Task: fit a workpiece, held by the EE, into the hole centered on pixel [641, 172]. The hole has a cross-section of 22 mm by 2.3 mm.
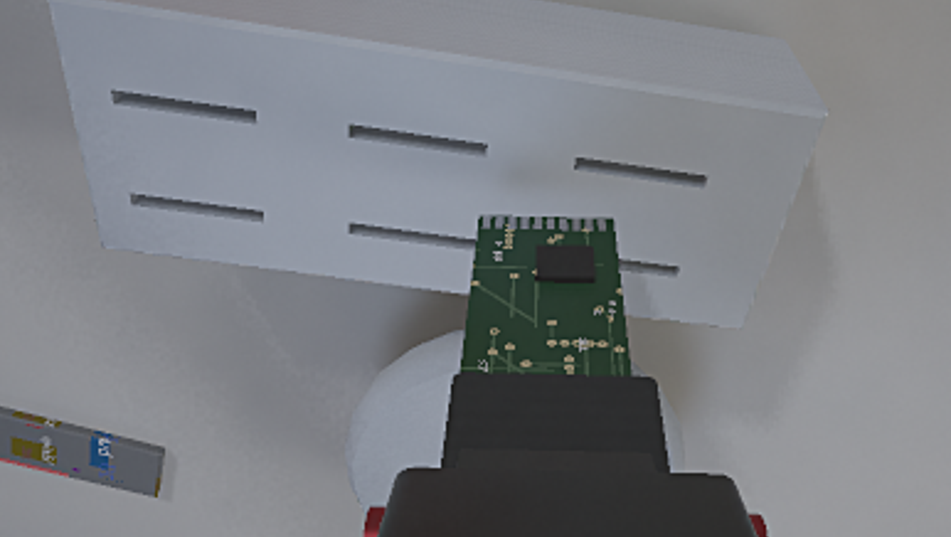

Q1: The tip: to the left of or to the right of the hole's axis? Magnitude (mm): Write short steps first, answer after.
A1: Tip at (546, 220), hole at (641, 172)
Gap along the axis ≈ 8.5 mm
Pushed straight in, it lands at (546, 194)
Its miss has a component of 96.2 px to the left
Scale that way ≈ 6.08 px/mm
Offset = 96.2 / 6.08 = 15.8 mm
Answer: Left, 15.8 mm
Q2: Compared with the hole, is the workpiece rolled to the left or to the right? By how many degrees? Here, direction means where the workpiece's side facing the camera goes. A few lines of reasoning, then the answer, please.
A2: Across its tip, its midline runs from (479, 219) to (613, 222)
Matched to the hole, that would run from (479, 211) to (612, 229)
So it's rolled about 7° to the left
Answer: Left, 7°
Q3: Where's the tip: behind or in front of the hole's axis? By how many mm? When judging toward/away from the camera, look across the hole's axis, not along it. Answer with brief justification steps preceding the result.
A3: Tip at (546, 220), hole at (641, 172)
Gap along the axis ≈ 8.5 mm
Pushed straight in, it lands at (546, 194)
Its miss has a component of 11.7 px away from the viewer
Scale that way ≈ 5.45 px/mm
Offset = 11.7 / 5.45 = 2.1 mm
Answer: Behind, 2.1 mm
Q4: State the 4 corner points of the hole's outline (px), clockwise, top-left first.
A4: (576, 156), (708, 176), (704, 188), (573, 169)
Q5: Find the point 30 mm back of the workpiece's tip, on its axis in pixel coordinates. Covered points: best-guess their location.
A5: (545, 337)
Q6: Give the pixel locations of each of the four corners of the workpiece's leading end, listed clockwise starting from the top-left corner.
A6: (479, 214), (613, 217), (612, 226), (479, 223)
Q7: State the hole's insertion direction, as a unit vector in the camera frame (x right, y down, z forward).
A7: [0.01, -0.65, 0.76]
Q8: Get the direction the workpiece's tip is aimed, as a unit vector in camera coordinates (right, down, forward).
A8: [0.01, -0.65, 0.76]
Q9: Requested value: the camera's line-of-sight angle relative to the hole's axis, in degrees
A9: 28°
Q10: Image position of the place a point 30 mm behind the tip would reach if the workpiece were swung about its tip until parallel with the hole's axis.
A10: (545, 337)
